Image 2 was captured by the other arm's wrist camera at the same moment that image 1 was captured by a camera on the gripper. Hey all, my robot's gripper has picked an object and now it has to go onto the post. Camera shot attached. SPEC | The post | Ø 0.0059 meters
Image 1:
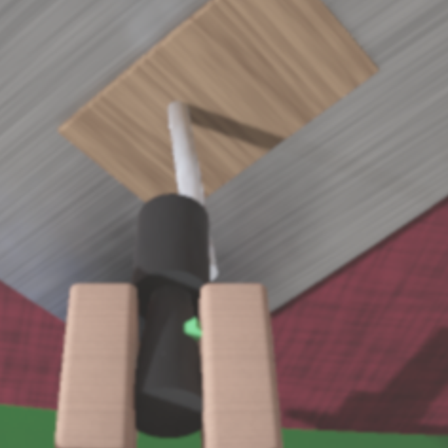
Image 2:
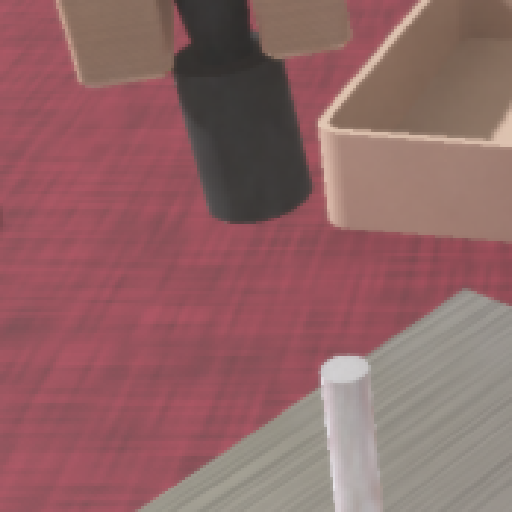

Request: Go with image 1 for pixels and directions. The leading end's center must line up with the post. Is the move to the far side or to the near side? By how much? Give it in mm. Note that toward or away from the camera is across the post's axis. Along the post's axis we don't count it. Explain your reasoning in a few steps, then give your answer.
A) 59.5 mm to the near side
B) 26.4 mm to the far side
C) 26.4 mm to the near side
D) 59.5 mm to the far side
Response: Image 1: leading end at [173, 220], post at [204, 273]
Image 2: leading end at [261, 198], post at [344, 368]
Let g be the gap along the axis, d the offset away from image 1's camera, and s the offset to the right in image 1
s ≈ -4.7 mm
In image 1 it looks -10.9 mm out along the axis: 0.69 g + 0.72 d + 0.01 s = -10.9
In image 2 it looks 23.9 mm out along the axis: 0.83 g - 0.55 d + 0.08 s = 23.9
Solving: g = 11.8 mm, d = -26.4 mm
=> B
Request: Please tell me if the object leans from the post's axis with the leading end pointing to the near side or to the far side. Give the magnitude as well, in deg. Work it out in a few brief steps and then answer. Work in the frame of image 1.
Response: If it were straight, the object would be seen about 40° from end-on
It's seen about 40° from end-on
Its tail end leans 40 - 40 = 0°
=> 0°
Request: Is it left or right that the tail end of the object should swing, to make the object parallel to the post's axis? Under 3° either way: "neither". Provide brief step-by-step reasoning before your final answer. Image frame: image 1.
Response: Leading end at [173, 220]
30 mm back along its center line: [169, 336]
If it were straight, that would be at [187, 336]
The difference has a component of 17.8 px left
At about 6.08 px/mm, that's 17.8 / 6.08 = 2.9 mm
Its tail end leans asin(2.9 / 30) = 6° that way, so its leading end points right
=> right
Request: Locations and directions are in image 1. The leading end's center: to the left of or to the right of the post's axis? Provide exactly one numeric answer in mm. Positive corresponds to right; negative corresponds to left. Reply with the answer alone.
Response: -4.7
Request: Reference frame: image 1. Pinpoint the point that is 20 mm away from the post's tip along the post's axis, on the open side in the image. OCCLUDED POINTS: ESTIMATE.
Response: [214, 339]
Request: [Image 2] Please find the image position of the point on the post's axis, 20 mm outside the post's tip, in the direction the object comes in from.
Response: [329, 227]
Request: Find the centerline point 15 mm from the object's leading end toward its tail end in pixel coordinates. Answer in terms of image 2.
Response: [236, 97]
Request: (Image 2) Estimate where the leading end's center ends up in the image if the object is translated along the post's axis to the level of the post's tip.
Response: [270, 273]
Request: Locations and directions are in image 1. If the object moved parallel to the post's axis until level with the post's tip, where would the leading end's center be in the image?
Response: [168, 183]
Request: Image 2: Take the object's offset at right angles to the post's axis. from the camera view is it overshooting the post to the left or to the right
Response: to the left
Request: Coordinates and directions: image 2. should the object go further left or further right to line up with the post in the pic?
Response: further right
